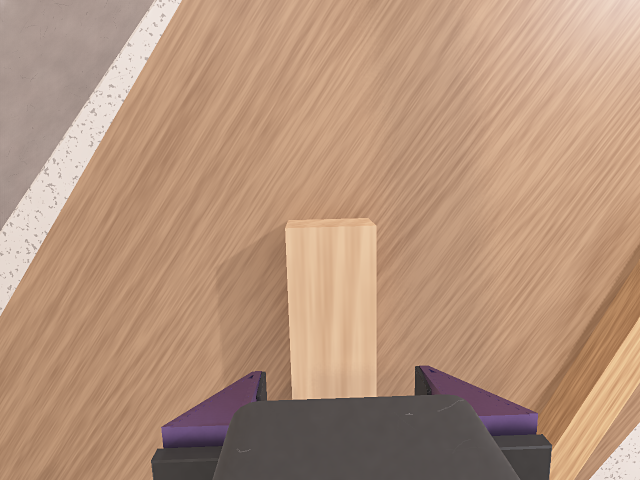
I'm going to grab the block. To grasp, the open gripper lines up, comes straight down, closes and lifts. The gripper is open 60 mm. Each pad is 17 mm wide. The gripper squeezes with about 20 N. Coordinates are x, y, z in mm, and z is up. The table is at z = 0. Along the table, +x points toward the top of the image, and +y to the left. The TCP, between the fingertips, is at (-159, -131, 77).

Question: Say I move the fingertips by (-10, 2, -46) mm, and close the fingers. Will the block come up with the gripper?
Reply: No
